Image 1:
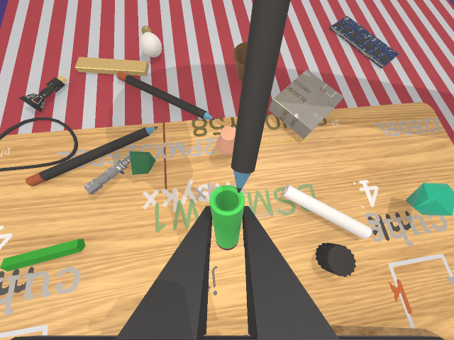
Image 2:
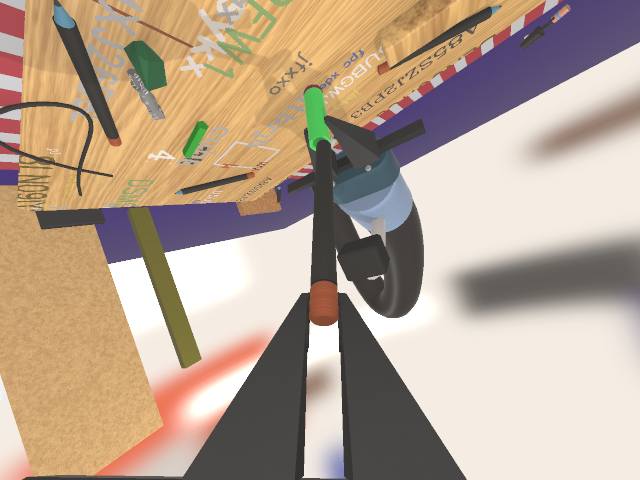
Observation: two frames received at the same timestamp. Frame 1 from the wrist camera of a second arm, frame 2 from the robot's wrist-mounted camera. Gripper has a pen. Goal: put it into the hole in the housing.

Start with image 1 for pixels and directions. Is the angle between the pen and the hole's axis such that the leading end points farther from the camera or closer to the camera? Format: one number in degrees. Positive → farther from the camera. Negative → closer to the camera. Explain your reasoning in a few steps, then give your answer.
If it were straight, the pen would be seen about 33° from end-on
It's seen about 56° from end-on
Its back end leans 56 - 33 = 23° farther from the camera, so its leading end points closer to the camera
Final answer: -23

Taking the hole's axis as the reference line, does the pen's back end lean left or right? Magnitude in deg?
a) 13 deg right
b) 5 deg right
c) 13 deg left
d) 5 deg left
b

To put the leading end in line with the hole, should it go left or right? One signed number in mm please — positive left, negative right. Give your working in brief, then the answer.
Leading end at (238, 192), hole at (227, 198)
Gap along the axis ≈ 0.3 mm
Pushed straight in, it lands at (238, 192)
Its miss has a component of 11.1 px right
Scale that way ≈ 2.34 px/mm
Offset = 11.1 / 2.34 = 4.7 mm
Final answer: 4.7

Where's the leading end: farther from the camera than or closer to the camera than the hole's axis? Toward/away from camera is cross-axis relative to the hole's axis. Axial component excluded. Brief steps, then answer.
Image 1: leading end at (238, 192), hole at (227, 198)
Image 2: leading end at (323, 138), hole at (320, 144)
Let g be the gap along the axis, d the offset away from image 1's camera, and s the offset to the right in image 1
s ≈ 4.7 mm
In image 1 it looks 2.9 mm out along the axis: 0.51 g + 0.86 d - 0.05 s = 2.9
In image 2 it looks -3.2 mm out along the axis: 0.74 g - 0.62 d - 0.26 s = -3.2
Solving: g = 0.3 mm, d = 3.5 mm
Final answer: farther

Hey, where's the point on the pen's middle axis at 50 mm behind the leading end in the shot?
(262, 52)

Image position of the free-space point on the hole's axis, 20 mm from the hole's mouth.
(227, 167)

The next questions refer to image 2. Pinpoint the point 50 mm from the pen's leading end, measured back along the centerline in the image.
(323, 180)

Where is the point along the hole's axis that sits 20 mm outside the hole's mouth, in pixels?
(323, 167)

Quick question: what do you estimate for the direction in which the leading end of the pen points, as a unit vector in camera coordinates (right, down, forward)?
[0.01, -0.75, 0.67]

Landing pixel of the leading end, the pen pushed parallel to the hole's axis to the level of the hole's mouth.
(323, 138)
